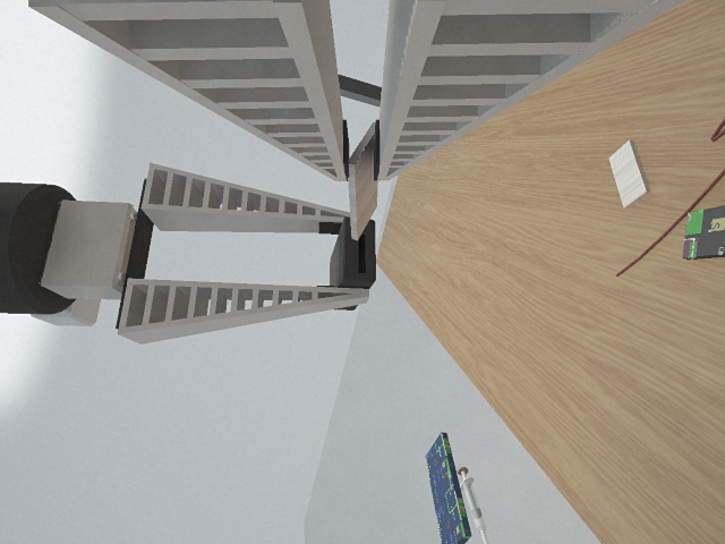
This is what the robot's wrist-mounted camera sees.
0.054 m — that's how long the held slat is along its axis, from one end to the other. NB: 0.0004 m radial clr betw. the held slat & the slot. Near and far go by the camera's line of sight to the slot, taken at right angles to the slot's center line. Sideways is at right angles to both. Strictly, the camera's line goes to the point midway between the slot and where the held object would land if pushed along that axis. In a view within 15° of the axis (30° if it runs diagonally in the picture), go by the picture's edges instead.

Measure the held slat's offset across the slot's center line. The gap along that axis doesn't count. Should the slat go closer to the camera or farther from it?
Closer
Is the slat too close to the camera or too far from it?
Too far
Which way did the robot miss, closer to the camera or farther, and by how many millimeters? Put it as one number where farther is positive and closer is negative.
+4 mm
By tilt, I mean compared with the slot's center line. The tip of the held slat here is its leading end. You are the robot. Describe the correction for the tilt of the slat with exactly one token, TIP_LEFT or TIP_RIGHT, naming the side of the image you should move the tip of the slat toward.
TIP_LEFT
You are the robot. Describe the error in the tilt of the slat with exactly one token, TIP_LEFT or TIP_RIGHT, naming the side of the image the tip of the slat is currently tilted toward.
TIP_RIGHT
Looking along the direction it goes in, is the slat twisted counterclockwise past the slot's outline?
No.
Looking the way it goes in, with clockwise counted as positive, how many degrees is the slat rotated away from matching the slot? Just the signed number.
+27
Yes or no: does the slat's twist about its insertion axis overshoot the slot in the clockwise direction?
Yes
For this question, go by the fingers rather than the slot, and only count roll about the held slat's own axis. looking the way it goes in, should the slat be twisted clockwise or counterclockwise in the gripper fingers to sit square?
counterclockwise
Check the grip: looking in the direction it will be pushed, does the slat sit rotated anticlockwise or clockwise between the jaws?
It sits rotated clockwise between the jaws.
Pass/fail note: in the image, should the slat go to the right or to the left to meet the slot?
To the right
